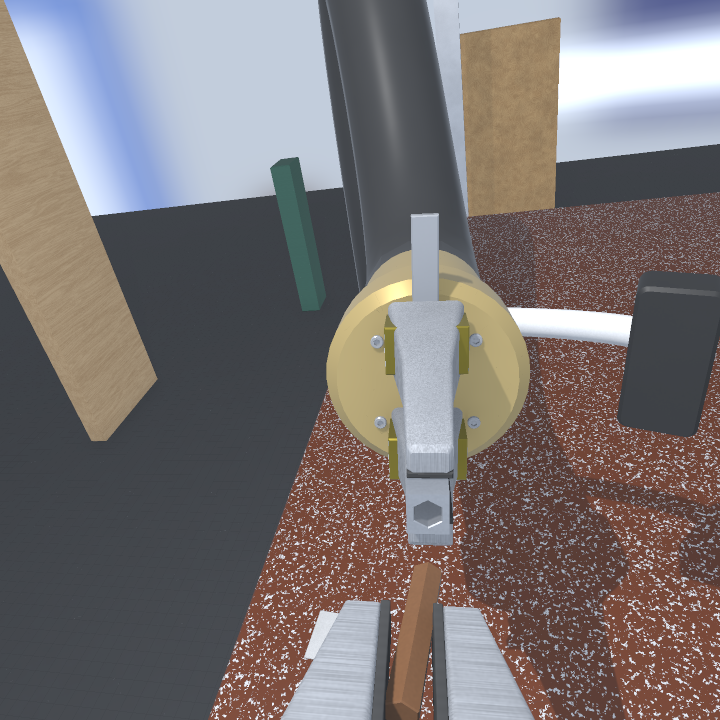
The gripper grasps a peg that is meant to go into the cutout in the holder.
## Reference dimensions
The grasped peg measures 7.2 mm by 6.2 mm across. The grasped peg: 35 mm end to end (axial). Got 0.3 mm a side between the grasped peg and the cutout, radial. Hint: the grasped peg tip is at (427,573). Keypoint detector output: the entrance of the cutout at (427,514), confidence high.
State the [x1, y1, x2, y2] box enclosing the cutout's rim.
[413, 502, 441, 526]
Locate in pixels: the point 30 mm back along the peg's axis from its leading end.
(405,690)
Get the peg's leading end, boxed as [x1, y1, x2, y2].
[414, 561, 441, 585]
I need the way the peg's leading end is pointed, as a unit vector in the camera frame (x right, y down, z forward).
[0.25, -0.36, 0.90]
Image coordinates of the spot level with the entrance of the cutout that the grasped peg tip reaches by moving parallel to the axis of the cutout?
(427,538)
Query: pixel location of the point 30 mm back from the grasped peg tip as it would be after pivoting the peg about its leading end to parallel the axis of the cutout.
(430,693)
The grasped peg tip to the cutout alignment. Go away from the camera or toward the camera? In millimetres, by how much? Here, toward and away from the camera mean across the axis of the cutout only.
toward, 7.2 mm
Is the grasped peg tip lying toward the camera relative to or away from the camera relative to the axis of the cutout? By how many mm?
away, 7.2 mm
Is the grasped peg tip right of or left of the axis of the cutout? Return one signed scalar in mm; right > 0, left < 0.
-0.3
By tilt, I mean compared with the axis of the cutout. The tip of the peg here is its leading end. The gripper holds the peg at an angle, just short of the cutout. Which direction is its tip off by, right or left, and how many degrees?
Right, 8.5 degrees
